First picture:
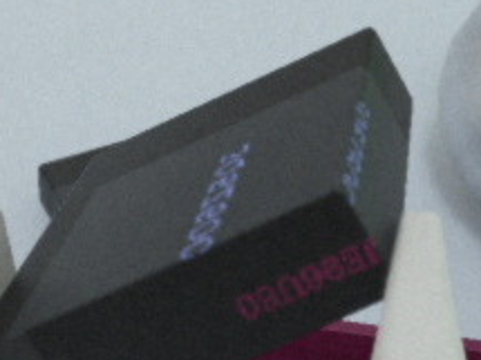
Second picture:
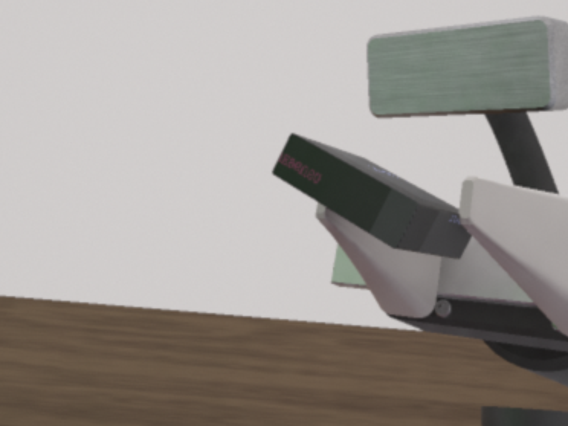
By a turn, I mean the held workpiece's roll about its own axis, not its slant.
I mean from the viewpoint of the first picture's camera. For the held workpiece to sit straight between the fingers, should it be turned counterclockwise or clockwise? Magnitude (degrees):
26° clockwise
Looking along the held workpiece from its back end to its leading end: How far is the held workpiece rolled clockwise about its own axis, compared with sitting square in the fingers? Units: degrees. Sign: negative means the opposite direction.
-26
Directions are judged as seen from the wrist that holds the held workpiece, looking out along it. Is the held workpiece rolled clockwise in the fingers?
No
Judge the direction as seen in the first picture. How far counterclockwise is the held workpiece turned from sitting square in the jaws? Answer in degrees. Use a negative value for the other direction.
26
